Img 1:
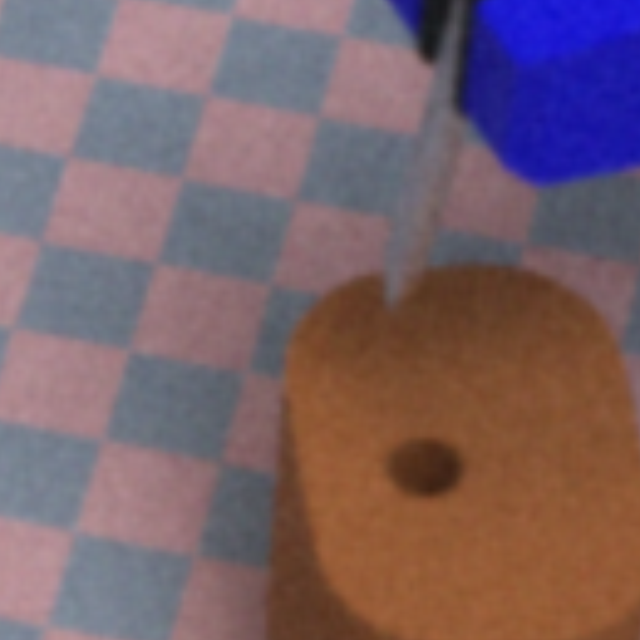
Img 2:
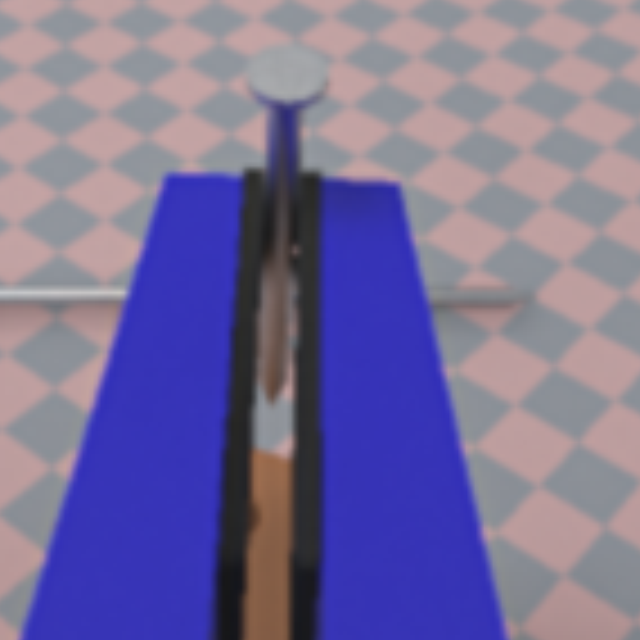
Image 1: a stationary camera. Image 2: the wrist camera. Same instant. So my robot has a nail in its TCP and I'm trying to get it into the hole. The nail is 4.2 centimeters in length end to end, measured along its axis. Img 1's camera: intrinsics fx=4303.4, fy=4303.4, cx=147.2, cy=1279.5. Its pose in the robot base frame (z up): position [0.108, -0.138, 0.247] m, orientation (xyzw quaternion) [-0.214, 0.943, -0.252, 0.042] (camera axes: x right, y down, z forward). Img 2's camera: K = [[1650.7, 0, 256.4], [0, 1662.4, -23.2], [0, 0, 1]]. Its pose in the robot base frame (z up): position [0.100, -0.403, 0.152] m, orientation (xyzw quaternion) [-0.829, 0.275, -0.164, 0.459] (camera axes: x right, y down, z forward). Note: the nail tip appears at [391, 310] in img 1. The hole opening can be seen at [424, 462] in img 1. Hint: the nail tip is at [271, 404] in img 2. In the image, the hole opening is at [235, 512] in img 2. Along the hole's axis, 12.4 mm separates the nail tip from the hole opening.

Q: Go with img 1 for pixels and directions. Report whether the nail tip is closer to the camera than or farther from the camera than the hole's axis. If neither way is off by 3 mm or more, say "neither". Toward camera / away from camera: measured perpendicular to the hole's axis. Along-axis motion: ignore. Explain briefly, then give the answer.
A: Img 1: bottom at [391, 310], hole at [424, 462]
Img 2: bottom at [271, 404], hole at [235, 512]
Let g be the gap along the axis, d the offset away from img 1's camera, and s the offset to the right in img 1
s ≈ -3.4 mm
In img 1 it looks 9.2 mm out along the axis: 0.65 g + 0.76 d + 0.01 s = 9.2
In img 2 it looks 9.5 mm out along the axis: 0.65 g - 0.43 d - 0.63 s = 9.5
Solving: g = 12.4 mm, d = 1.6 mm
=> neither
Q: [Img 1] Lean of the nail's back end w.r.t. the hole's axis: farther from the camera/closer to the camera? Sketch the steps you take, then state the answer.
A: Bottom at [391, 310]
10 mm back along its center line: [424, 192]
If it were straight, that would be at [403, 199]
The difference has a component of 10.6 px farther from the camera
At about 11.99 px/mm, that's 10.6 / 11.99 = 0.9 mm
Its back end leans asin(0.9 / 10) = 5° that way, so its bottom points closer to the camera
=> Farther
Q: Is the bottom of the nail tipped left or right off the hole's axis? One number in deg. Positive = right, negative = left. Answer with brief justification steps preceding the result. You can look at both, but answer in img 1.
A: Bottom at [391, 310]
10 mm back along its center line: [424, 192]
If it were straight, that would be at [403, 199]
The difference has a component of 19.9 px right
At about 16.15 px/mm, that's 19.9 / 16.15 = 1.2 mm
Its back end leans asin(1.2 / 10) = 7° that way, so its bottom points left
=> -7
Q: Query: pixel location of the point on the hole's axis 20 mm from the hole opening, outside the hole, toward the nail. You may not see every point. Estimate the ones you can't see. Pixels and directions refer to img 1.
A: [452, 250]
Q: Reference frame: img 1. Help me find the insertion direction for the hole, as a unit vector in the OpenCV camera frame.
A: [-0.03, 0.49, 0.87]
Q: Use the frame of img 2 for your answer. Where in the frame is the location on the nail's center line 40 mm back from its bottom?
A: [286, 92]
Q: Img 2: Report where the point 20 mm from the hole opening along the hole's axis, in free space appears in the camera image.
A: [238, 358]
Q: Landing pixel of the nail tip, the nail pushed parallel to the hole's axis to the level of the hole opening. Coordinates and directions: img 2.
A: [268, 497]
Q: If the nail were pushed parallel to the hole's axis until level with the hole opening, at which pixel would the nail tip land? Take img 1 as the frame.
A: [376, 439]
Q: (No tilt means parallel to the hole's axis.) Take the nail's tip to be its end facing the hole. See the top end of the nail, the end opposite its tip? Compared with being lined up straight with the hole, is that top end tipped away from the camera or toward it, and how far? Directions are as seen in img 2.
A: Toward the camera, 9 degrees.
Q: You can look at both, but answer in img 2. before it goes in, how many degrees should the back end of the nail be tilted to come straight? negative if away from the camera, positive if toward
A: -9°
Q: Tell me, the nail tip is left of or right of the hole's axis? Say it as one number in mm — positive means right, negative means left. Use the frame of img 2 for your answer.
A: +3.1
